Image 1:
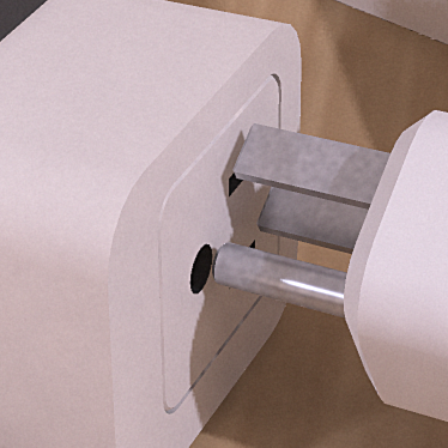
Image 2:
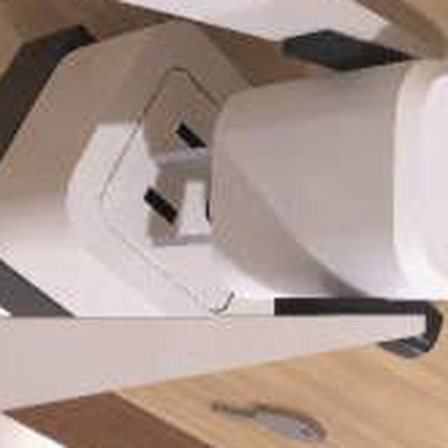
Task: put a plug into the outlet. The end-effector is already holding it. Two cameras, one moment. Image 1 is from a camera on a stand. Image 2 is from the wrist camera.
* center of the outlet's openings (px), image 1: (223, 241)
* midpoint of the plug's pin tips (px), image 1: (238, 216)
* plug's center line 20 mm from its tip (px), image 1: (411, 259)
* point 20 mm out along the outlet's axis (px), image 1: (394, 285)
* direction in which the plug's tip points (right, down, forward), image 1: [-0.85, -0.21, 0.49]
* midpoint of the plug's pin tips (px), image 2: (190, 205)
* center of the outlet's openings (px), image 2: (196, 191)
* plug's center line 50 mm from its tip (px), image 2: (440, 182)
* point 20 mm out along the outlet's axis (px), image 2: (281, 181)
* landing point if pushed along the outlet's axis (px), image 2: (185, 205)
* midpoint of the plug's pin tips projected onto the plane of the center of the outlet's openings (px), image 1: (226, 213)
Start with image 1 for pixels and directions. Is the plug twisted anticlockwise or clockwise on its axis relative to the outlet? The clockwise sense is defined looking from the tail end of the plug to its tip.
anticlockwise
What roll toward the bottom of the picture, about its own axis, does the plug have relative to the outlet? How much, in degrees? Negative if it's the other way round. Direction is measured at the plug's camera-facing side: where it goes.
+30
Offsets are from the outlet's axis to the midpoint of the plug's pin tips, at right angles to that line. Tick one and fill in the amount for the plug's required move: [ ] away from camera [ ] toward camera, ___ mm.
Away from camera, 1.4 mm
